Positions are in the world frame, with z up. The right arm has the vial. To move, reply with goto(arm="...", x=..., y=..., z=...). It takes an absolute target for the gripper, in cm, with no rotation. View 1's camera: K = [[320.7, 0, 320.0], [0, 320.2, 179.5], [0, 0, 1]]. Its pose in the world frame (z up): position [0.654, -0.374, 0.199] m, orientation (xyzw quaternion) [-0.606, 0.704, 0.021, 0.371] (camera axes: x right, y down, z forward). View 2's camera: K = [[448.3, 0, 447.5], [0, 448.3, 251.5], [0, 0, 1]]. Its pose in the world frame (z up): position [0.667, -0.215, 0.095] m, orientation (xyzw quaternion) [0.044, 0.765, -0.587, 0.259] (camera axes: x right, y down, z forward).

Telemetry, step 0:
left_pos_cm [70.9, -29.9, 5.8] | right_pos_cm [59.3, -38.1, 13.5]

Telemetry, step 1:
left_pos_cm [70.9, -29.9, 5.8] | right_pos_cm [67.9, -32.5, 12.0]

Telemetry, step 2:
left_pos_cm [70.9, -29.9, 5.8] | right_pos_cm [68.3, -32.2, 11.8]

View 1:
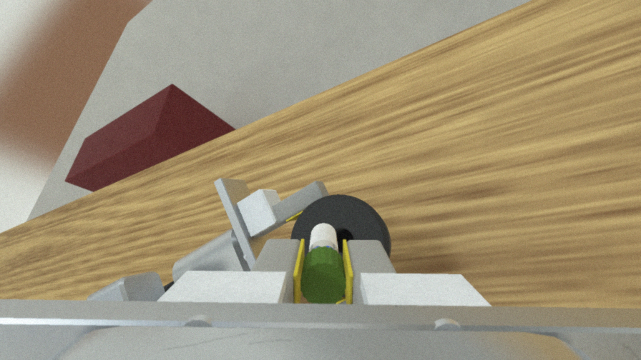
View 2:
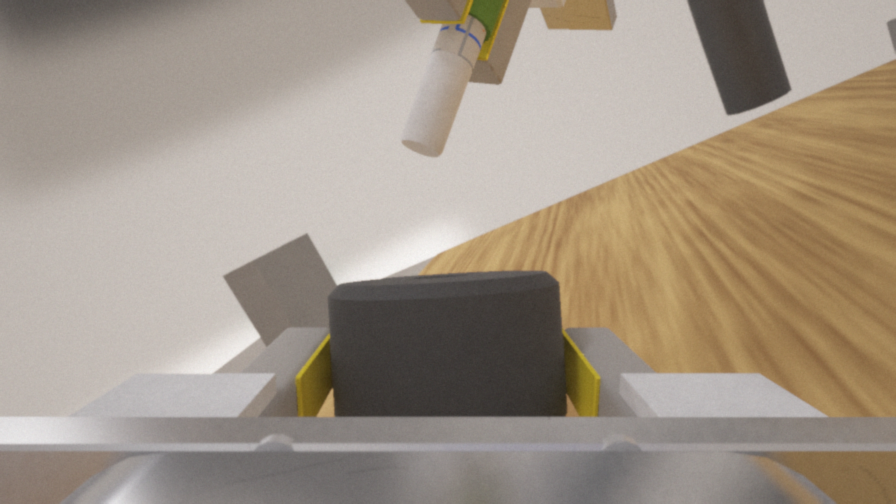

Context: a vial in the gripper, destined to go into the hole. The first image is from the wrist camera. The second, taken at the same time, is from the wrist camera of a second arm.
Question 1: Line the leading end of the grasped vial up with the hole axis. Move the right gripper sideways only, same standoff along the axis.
goto(arm="right", x=68.1, y=-32.3, z=11.7)
